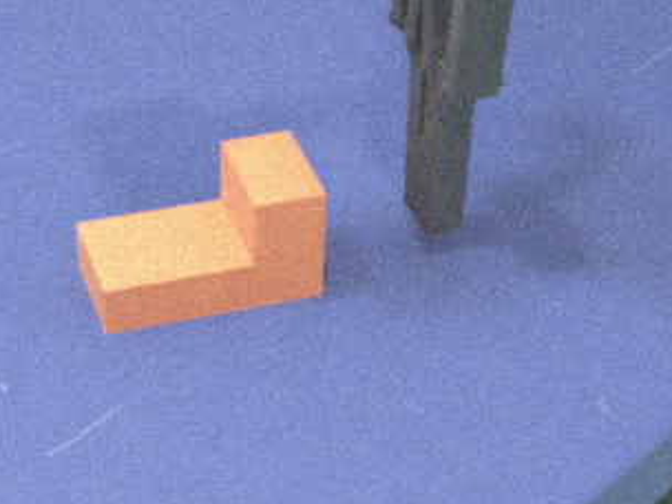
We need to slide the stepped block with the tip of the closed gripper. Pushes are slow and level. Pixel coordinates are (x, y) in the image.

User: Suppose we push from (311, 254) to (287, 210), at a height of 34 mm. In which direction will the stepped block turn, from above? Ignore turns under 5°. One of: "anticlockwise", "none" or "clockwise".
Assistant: anticlockwise

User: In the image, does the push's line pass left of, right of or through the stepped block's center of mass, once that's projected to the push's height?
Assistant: Right of it

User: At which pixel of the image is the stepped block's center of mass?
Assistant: (221, 241)

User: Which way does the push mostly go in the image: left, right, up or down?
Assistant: up
